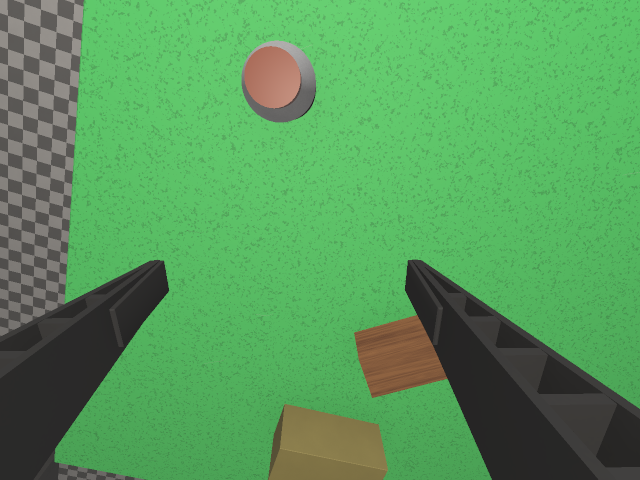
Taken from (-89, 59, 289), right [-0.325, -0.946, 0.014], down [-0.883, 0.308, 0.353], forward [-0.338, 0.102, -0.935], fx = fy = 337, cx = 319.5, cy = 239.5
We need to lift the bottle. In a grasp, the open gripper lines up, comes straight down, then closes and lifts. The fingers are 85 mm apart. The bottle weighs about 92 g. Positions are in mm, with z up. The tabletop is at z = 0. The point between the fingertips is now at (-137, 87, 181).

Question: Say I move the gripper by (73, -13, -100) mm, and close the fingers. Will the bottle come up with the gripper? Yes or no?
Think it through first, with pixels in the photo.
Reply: Open fingertips: (199, 75) and (352, 76)
Their height above the table: 81 mm
Way in: clear.
The fingers overlap it by 22 mm from their tips.
Width at the pads: 32 mm
Once gripped, the pads press on it about 30° from head-on.
Weight: about 92 g
Center of mass: (282, 86), 3 mm horizontally from the middle of where it's gripped
The pads can hold that.
Answer: Yes
